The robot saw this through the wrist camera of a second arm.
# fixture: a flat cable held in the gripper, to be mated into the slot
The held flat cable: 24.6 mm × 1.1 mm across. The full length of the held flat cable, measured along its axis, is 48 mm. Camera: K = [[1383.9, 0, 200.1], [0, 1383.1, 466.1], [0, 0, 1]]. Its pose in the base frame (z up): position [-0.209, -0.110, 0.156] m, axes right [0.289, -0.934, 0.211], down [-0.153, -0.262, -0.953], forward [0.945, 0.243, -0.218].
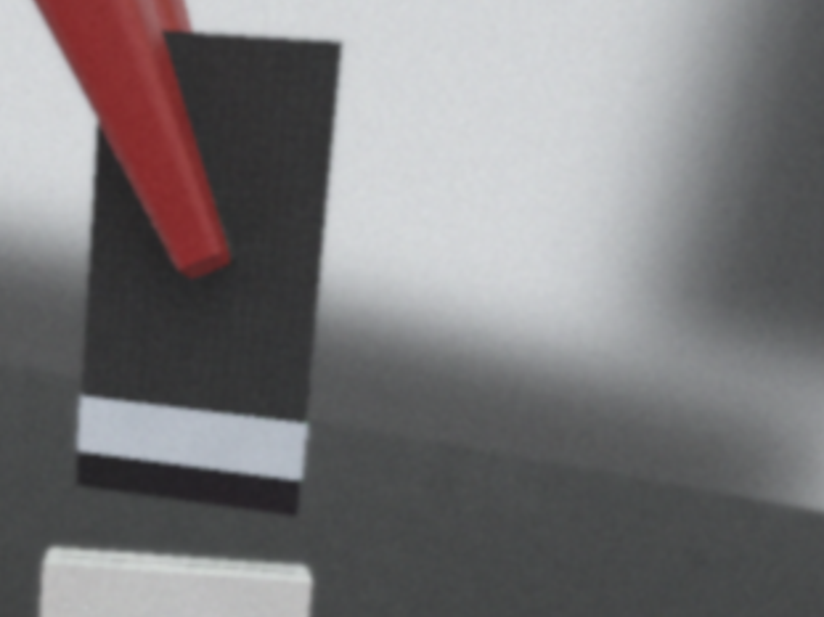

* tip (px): (185, 499)
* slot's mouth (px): (178, 562)
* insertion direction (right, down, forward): [-0.07, 0.98, 0.18]
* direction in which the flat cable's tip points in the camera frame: [-0.07, 0.97, 0.24]
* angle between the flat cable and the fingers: 27.5 degrees
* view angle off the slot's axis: 75.6 degrees
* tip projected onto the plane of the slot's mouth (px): (180, 567)
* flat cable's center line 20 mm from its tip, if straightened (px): (198, 314)
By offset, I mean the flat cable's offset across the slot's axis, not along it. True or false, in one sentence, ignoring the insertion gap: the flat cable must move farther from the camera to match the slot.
True, it must move farther from the camera.
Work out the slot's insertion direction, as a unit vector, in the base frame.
[0.00, -0.15, -0.99]
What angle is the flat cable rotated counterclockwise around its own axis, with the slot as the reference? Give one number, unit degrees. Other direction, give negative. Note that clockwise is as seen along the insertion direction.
-13.6
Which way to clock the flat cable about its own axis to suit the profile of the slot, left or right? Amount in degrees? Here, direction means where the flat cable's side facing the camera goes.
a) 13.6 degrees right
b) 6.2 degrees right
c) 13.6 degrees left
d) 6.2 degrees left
a
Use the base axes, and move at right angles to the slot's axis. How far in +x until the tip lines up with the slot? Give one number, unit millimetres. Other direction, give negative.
1.9
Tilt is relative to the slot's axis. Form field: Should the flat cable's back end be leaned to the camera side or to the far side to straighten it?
The back end should be leaned 3.7° to the far side.
